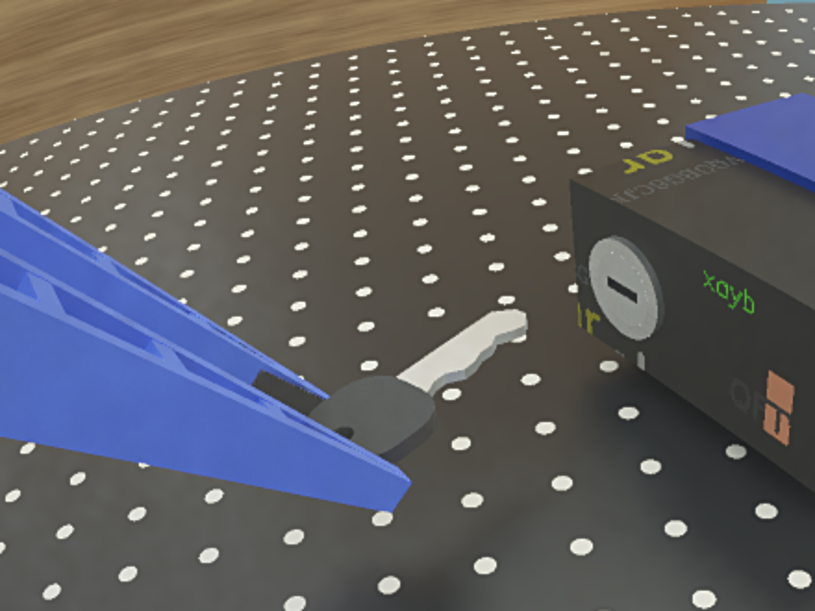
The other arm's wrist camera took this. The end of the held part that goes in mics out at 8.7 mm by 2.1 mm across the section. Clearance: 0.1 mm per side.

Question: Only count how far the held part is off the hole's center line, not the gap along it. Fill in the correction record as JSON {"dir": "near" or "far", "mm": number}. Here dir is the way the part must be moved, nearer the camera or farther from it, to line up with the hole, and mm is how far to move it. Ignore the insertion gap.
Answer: {"dir": "near", "mm": 3.3}

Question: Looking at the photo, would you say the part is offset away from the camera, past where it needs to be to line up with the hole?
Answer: Yes

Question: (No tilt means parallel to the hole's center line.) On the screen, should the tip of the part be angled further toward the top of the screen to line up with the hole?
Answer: No

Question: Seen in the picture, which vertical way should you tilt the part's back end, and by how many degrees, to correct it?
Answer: Up, 9°

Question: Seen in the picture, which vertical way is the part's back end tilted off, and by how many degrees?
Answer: Down, 9°

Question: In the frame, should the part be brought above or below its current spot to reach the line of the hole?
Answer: Below

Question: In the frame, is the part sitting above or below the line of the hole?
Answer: Above

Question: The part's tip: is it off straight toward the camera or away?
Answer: Away, by 12°.

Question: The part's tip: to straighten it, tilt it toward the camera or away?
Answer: Toward, by 12°.
